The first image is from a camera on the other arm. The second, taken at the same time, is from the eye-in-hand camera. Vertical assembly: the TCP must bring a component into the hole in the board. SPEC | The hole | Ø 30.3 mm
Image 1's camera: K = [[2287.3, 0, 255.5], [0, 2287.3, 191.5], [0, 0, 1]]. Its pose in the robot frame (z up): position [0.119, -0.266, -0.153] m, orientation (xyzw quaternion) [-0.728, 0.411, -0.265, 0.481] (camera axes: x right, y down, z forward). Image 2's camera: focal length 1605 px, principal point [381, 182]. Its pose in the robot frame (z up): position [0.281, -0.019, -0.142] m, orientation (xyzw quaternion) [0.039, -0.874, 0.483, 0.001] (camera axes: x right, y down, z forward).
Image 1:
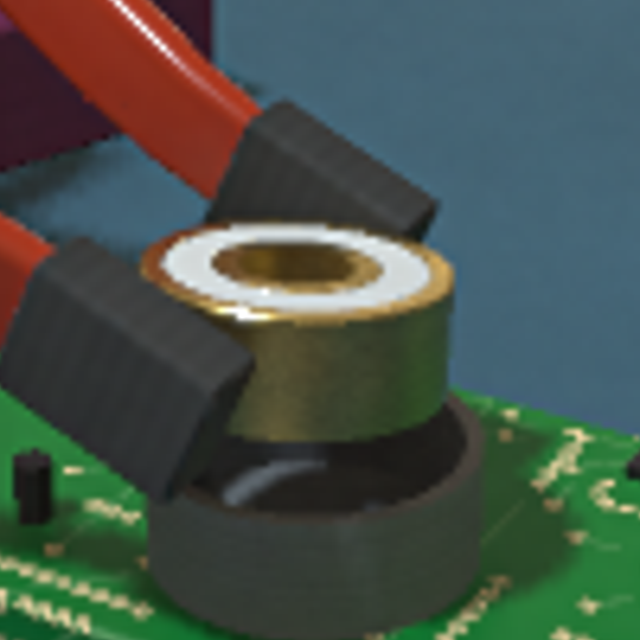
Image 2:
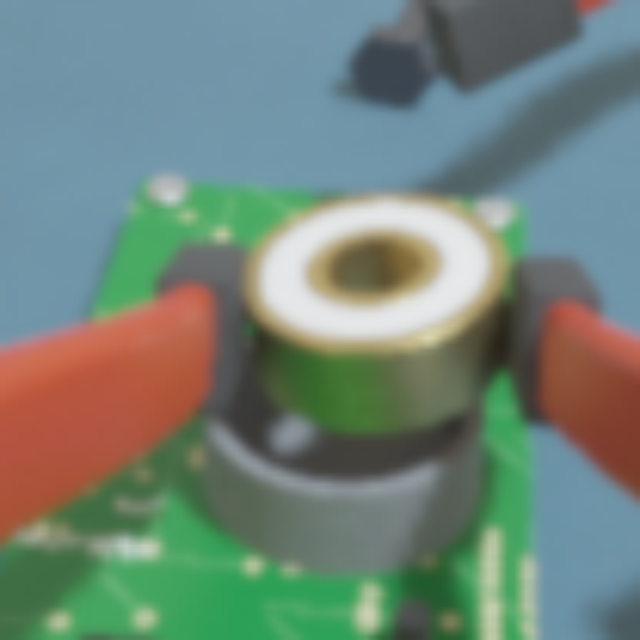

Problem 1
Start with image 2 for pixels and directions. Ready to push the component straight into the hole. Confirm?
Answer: No. Swing the component's top 7.6 degrees to the right, pivoting on its bottom. Move the component 4 mm to the left. Then slide it straight in.
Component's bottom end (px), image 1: [291, 381]
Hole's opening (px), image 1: [313, 435]
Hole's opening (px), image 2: [345, 397]
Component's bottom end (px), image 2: [382, 347]
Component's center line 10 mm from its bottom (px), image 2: [374, 278]
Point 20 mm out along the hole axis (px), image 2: [350, 260]
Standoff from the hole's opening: 8 mm
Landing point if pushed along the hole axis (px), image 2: [380, 399]
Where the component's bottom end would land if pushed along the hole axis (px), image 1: [291, 453]
